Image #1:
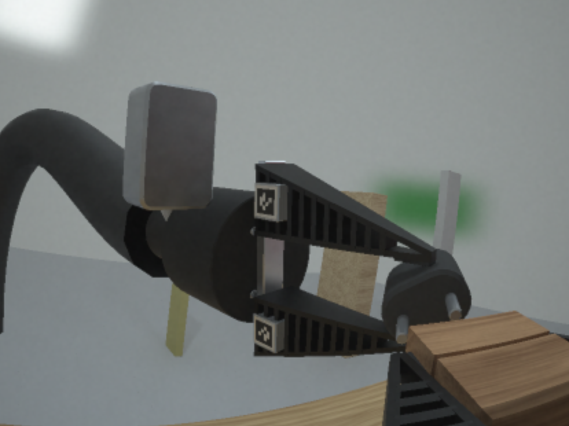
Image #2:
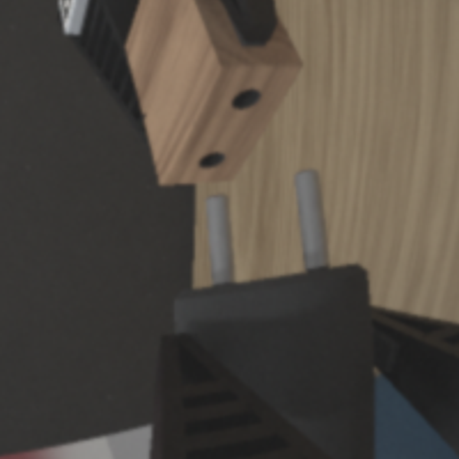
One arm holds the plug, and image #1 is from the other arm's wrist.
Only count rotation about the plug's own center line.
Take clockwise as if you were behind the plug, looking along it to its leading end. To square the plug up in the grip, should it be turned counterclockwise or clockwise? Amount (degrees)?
counterclockwise, 29.1°
